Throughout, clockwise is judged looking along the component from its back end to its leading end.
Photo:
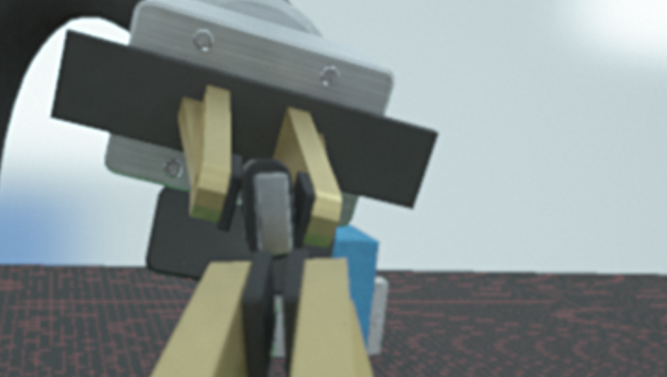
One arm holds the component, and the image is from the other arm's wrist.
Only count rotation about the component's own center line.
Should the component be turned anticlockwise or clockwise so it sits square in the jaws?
anticlockwise
